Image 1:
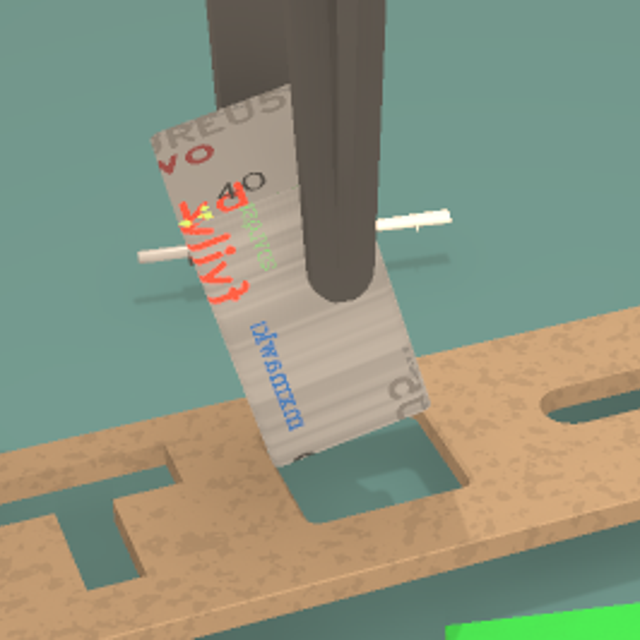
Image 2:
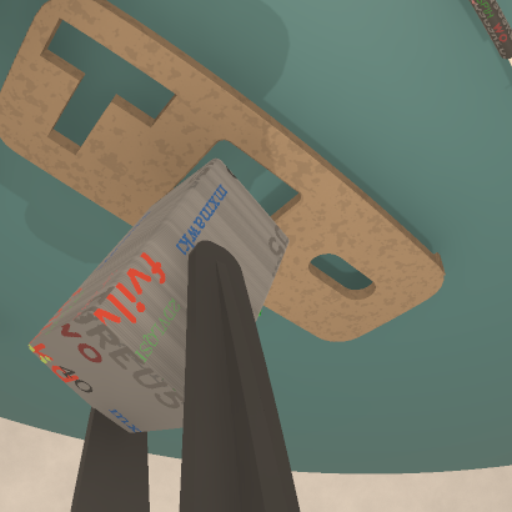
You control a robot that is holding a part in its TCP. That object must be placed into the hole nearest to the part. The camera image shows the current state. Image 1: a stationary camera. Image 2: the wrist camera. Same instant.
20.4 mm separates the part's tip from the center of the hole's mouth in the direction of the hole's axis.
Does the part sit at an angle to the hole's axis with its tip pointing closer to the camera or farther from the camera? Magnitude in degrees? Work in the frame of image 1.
8° farther
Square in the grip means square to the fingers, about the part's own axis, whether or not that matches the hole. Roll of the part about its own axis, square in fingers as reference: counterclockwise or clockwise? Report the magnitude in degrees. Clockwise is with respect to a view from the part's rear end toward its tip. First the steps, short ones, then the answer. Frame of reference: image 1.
Across its tip, its midline runs from x=256, y=417 to x=410, y=358
Square in the fingers, that would run from x=263, y=428 to x=403, y=347
So it's rolled about 14° clockwise
Answer: 14° clockwise
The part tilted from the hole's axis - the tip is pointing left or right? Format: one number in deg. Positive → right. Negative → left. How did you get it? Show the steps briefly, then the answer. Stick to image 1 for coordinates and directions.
Tip at x=334, y=387
50 mm back along its center line: x=276, y=230
If it were straight, that would be at x=326, y=206
The difference has a component of 49.9 px left
At about 4.36 px/mm, that's 49.9 / 4.36 = 11.4 mm
Its rear end leans asin(11.4 / 50) = 13° that way, so its tip points right
Answer: +13
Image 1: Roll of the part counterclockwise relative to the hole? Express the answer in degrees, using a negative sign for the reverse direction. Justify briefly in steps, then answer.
Across its tip, its midline runs from x=256, y=417 to x=410, y=358
Matched to the hole, that would run from x=259, y=423 to x=408, y=352
So it's rolled about 6° clockwise
Answer: -6
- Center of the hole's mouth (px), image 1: x=363, y=456
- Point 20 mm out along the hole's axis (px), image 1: x=360, y=387
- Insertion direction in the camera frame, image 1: [0.01, 0.90, 0.43]
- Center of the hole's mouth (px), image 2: x=231, y=200
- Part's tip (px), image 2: x=216, y=224
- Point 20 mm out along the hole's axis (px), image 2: x=226, y=235
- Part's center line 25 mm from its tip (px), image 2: x=188, y=267
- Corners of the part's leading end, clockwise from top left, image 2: x=148, y=208, x=217, y=155, x=291, y=242, x=215, y=281
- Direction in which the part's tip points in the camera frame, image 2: [0.45, -0.51, 0.73]
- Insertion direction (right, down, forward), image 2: [0.21, -0.64, 0.74]
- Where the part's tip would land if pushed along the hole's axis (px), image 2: x=222, y=189
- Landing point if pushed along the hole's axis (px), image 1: x=337, y=457
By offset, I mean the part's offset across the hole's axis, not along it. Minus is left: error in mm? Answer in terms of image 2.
-4.2 mm
